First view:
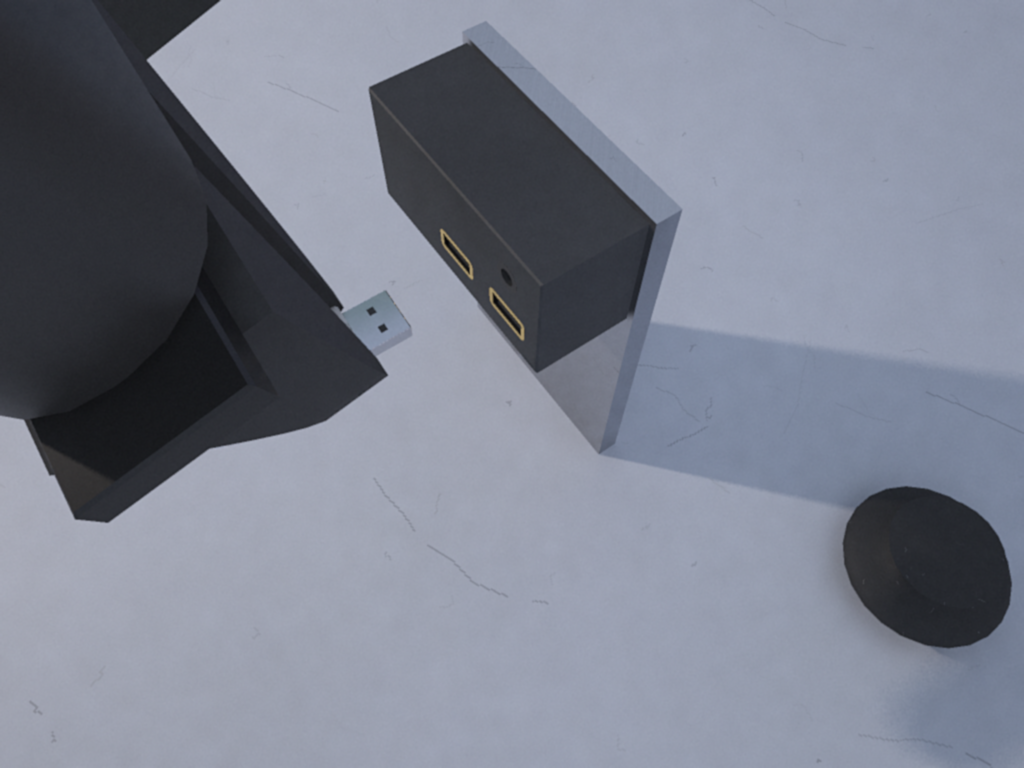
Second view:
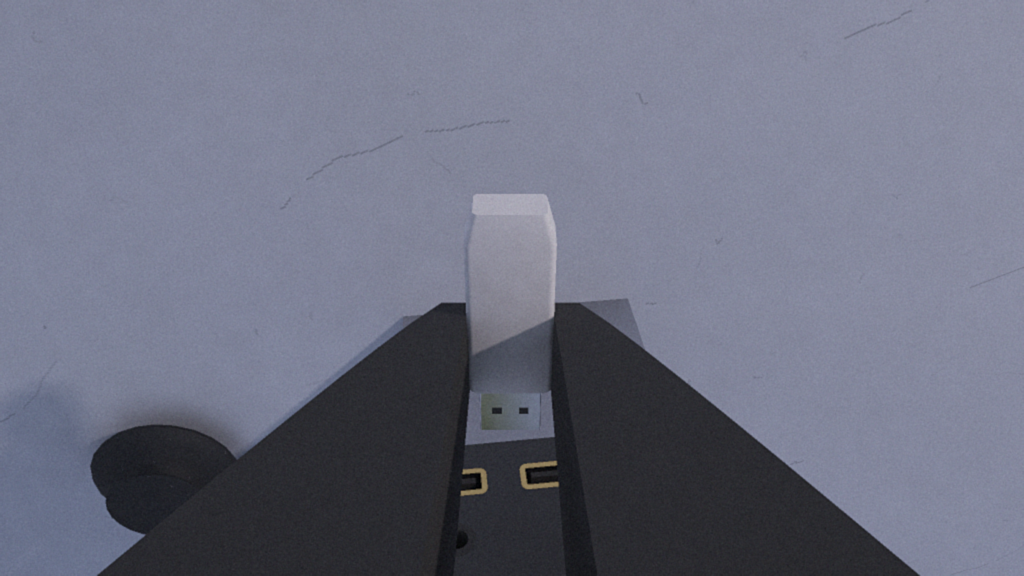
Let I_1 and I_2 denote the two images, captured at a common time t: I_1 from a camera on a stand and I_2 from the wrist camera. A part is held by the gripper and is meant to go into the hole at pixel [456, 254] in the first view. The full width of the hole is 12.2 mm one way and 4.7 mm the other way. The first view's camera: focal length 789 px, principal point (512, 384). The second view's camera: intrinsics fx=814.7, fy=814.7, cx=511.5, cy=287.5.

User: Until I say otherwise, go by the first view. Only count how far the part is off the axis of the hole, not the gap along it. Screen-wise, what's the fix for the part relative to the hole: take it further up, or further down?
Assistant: Take it further up on the screen.
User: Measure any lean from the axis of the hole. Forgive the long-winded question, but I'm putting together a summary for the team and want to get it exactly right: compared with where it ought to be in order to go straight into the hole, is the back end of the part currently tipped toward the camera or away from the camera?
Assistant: Away
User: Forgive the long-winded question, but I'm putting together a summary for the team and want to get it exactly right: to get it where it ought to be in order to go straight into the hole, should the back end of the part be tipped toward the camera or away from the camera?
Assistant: Toward
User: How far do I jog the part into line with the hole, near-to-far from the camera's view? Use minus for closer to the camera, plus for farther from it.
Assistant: +8.4 mm
